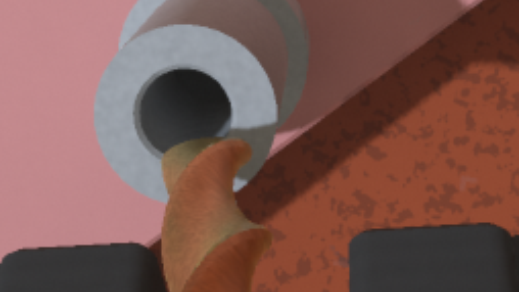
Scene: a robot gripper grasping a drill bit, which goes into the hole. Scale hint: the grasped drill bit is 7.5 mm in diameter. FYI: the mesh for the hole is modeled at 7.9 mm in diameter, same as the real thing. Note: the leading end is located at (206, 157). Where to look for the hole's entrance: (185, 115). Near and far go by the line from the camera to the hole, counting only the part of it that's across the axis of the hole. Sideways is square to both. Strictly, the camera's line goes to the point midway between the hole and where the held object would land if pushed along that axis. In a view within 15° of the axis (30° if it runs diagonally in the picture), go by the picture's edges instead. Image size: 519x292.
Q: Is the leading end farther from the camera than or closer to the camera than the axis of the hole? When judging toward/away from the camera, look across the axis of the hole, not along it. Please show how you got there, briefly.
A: Leading end at (206, 157), hole at (185, 115)
Gap along the axis ≈ 3.1 mm
Pushed straight in, it lands at (210, 147)
Its miss has a component of 18.9 px farther from the camera
Scale that way ≈ 11.62 px/mm
Offset = 18.9 / 11.62 = 1.6 mm
So: farther
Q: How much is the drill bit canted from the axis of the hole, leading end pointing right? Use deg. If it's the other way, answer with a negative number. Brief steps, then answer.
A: Leading end at (206, 157)
20 mm back along its center line: (218, 251)
If it were straight, that would be at (175, 241)
The difference has a component of 43.2 px right
At about 15.15 px/mm, that's 43.2 / 15.15 = 2.9 mm
Its back end leans asin(2.9 / 20) = 8° that way, so its leading end points left
So: -8
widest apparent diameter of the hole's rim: 94 px
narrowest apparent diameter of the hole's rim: 91 px
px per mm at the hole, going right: 11.9
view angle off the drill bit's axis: 18 deg
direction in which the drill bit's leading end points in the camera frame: [-0.09, -0.11, 0.99]
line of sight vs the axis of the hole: 16 deg
